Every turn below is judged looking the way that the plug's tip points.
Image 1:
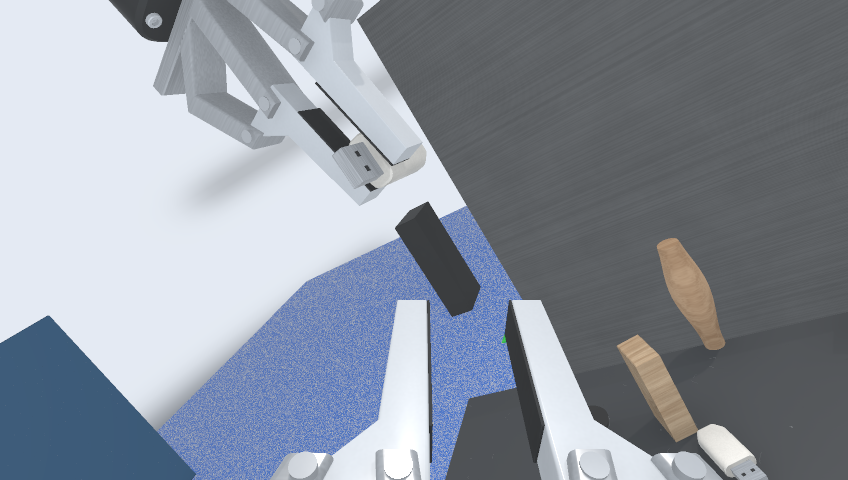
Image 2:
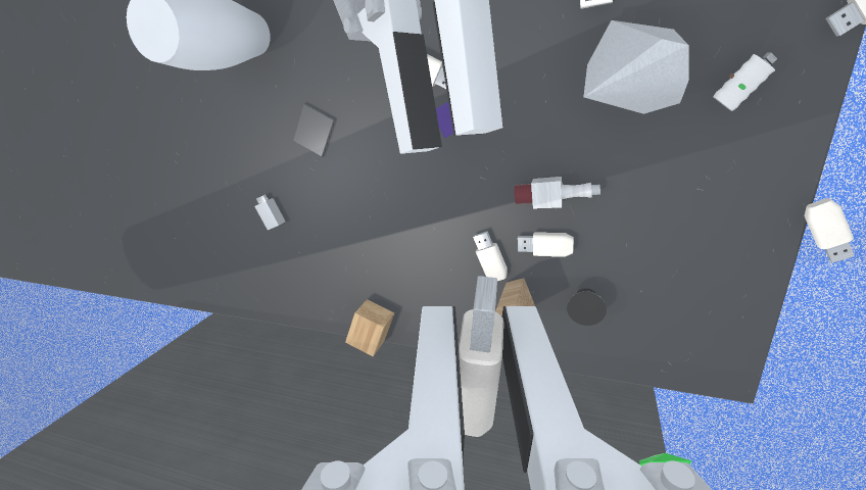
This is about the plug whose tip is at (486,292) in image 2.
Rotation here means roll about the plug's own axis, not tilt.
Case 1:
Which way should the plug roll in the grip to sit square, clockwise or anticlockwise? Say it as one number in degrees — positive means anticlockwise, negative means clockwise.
-10
